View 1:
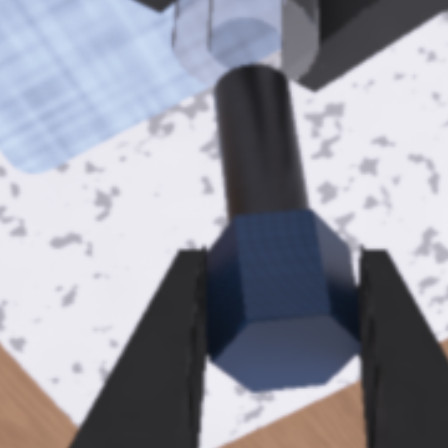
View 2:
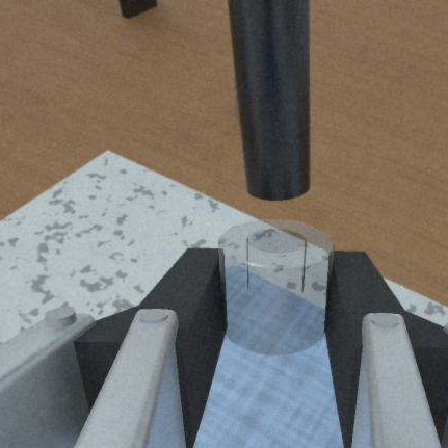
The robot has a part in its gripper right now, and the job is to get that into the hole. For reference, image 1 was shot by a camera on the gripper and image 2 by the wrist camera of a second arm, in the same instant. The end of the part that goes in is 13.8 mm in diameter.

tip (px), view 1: [251, 91]
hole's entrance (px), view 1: [245, 45]
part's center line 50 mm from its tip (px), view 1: [284, 326]
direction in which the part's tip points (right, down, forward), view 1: [-0.11, -0.79, 0.60]
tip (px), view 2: [278, 186]
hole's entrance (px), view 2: [276, 240]
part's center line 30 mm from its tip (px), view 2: [269, 20]
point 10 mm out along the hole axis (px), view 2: [277, 199]
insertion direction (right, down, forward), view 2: [-0.04, 0.84, 0.55]
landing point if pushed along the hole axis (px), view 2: [276, 244]
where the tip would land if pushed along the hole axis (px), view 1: [252, 37]
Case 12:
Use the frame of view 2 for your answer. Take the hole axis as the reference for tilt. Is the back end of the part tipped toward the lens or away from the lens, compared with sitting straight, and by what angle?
Toward the lens, 5.7°
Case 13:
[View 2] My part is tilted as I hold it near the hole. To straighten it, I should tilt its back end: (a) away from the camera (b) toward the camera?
a
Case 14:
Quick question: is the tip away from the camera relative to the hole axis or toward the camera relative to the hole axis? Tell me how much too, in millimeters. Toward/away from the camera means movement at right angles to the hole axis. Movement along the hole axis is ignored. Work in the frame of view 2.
toward, 2.4 mm
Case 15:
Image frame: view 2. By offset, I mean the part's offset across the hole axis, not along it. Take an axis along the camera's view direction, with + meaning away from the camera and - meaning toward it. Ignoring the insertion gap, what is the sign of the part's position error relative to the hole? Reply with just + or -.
-
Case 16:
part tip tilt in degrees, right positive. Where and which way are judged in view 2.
4.1
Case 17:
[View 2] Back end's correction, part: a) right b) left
a
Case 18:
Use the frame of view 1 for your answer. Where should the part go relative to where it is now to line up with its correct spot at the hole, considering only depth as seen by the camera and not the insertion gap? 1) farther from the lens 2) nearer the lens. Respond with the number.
1
